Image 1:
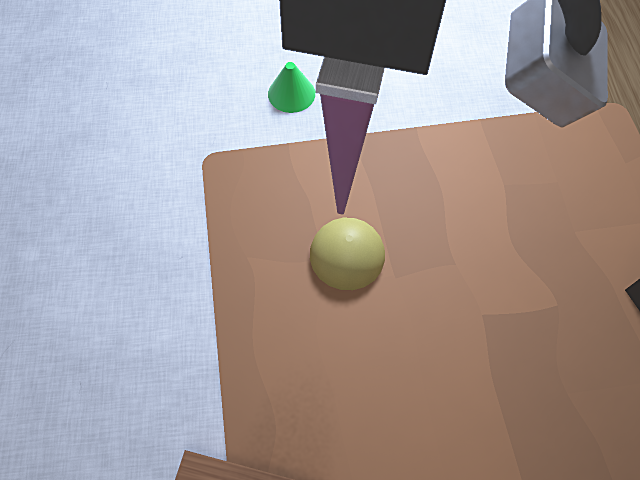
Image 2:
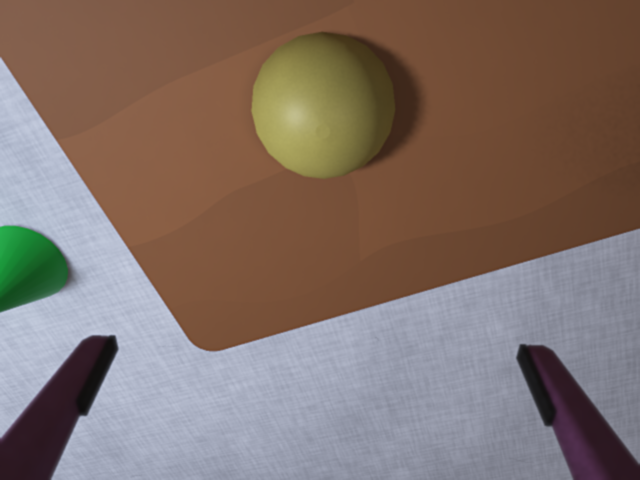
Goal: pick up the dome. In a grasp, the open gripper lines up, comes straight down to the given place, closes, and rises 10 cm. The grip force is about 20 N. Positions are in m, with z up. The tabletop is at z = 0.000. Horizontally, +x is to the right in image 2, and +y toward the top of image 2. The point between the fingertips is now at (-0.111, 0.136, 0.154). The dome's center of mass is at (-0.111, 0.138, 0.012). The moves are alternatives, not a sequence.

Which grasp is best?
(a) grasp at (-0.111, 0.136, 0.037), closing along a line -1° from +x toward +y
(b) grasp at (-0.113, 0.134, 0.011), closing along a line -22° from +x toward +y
(b)

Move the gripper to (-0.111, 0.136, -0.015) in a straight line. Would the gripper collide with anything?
Yes
